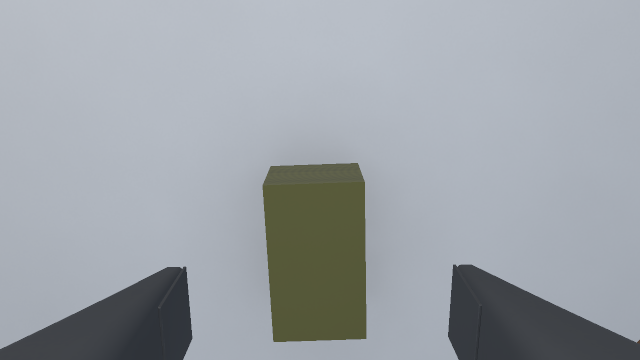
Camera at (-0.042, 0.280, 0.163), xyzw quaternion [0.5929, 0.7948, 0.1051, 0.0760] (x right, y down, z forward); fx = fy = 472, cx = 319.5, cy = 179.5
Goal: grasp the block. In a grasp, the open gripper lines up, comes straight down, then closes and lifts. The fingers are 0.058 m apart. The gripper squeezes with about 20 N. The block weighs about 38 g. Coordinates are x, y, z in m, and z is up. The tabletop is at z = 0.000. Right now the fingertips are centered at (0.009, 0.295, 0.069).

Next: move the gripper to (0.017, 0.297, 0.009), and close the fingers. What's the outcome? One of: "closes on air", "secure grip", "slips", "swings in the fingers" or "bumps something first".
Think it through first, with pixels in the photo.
Open fingertips: (235, 236) and (401, 234)
Their height above the table: 0.009 m
Way in: clear.
The fingers overlap it by 0.016 m from their tips.
Width at the pads: 0.030 m
Once gripped, the pads press on it head-on.
Weight: about 38 g
Center of mass: (317, 249), 0.004 m horizontally from the middle of where it's gripped
The pads can hold that.
Answer: secure grip
